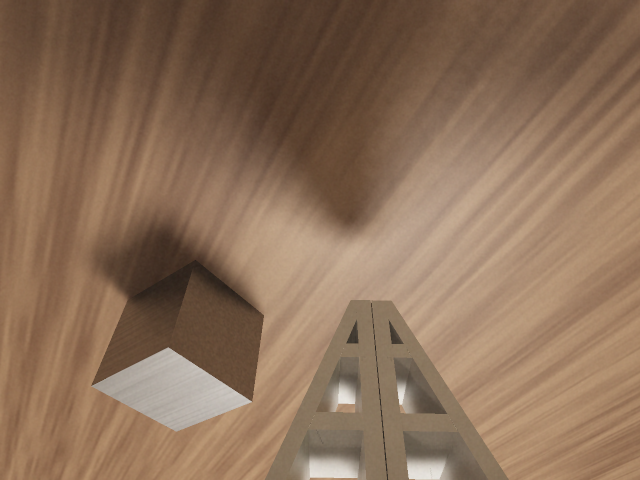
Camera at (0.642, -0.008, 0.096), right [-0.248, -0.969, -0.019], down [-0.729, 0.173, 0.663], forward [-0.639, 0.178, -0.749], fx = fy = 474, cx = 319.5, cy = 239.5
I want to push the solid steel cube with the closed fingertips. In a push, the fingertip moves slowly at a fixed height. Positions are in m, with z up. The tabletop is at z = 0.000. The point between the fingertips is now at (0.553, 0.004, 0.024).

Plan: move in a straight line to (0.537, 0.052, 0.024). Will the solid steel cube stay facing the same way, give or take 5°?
No.

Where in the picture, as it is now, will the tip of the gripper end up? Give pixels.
(210, 382)

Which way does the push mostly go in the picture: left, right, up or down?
left

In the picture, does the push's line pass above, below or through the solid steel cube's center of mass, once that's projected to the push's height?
Below it
